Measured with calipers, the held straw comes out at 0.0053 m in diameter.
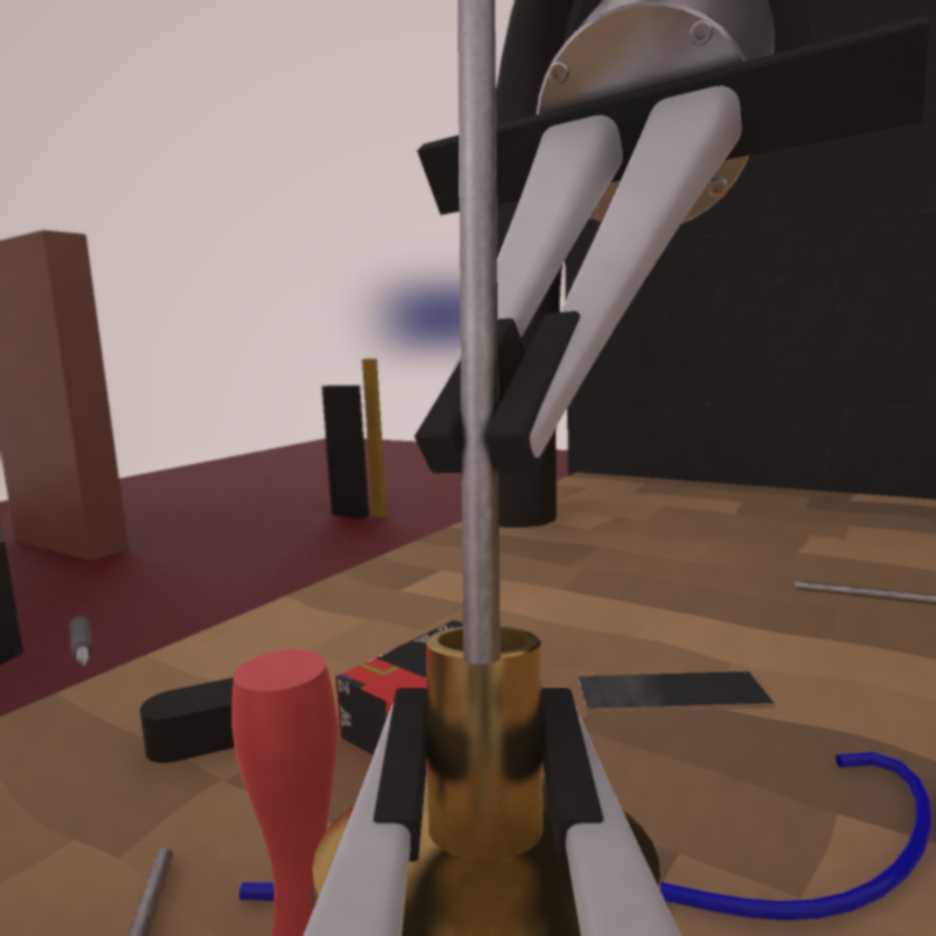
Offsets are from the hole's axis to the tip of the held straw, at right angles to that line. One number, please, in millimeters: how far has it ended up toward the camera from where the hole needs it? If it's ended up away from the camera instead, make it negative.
+13.2 mm
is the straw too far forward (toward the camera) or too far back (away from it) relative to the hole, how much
too far forward, 13.2 mm
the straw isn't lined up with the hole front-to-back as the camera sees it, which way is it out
forward, toward the camera
